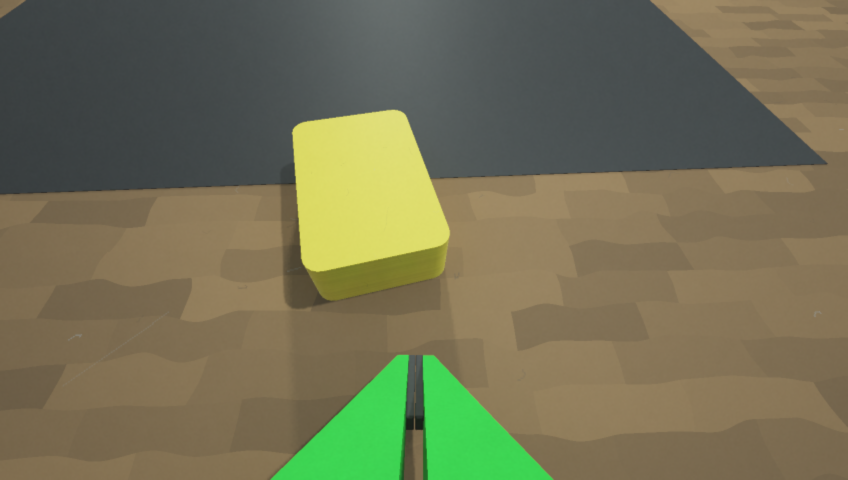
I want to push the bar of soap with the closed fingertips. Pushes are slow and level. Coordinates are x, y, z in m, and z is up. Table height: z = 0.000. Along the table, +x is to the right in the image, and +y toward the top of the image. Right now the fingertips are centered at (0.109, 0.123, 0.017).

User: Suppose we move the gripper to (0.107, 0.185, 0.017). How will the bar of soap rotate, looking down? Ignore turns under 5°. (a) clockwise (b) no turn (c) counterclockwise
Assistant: c

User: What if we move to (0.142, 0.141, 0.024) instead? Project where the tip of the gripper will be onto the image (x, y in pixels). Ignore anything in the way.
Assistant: (511, 303)
